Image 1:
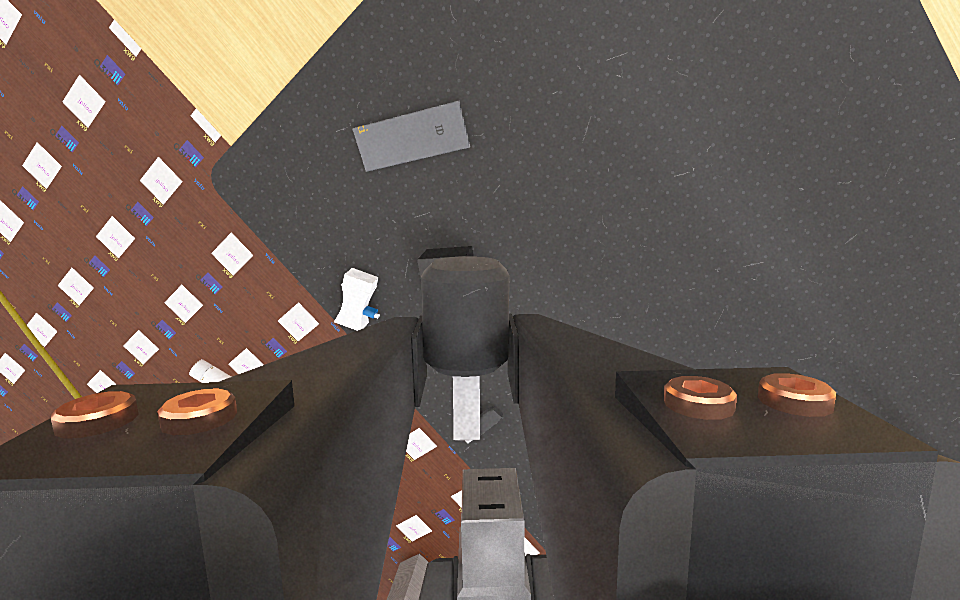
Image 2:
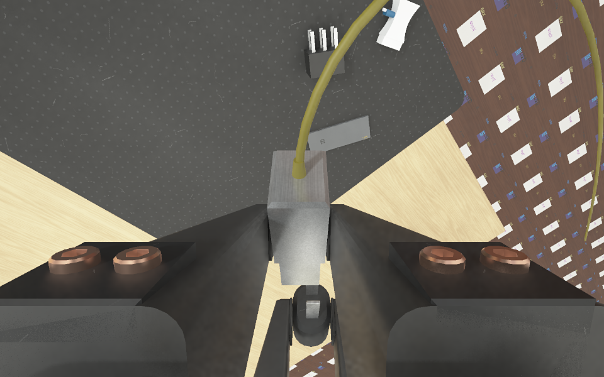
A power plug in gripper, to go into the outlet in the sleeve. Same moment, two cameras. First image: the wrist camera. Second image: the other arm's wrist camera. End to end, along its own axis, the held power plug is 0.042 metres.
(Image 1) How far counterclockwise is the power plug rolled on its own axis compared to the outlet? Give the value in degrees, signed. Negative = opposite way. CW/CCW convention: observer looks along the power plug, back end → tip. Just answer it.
0.0

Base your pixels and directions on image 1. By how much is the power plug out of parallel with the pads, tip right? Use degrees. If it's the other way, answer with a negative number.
-0.9

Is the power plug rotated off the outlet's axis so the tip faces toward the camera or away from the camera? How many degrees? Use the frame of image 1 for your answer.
Away, 0.2°

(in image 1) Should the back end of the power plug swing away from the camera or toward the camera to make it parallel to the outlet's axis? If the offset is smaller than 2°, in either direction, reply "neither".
neither

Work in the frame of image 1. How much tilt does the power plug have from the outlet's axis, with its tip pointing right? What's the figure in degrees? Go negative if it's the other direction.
-0.9

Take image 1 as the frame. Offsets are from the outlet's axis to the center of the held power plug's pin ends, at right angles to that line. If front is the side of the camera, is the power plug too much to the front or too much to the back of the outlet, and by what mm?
Too much to the front, 3 mm.

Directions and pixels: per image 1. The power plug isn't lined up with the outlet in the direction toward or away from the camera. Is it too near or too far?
Too near
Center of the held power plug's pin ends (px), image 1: (467,427)
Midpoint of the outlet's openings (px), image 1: (490,491)
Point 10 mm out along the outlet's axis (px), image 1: (490,458)
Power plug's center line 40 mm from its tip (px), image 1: (465,272)
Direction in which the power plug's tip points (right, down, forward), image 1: [0.00, 0.98, 0.21]
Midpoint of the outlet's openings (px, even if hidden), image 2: (300,260)
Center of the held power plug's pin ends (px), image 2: (313,289)
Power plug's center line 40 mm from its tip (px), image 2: (310,321)
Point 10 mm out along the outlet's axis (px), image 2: (300,272)
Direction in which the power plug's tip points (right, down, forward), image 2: [0.02, -0.70, -0.71]
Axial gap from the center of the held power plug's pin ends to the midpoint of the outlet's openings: 21 mm
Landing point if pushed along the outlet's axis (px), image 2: (313,267)
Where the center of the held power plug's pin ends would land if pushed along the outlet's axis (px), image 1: (469,500)

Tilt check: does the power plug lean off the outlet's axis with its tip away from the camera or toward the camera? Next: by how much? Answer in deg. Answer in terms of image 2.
Away, 0.2°

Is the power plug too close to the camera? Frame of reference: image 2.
Yes.

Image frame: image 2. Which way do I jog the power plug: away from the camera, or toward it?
away
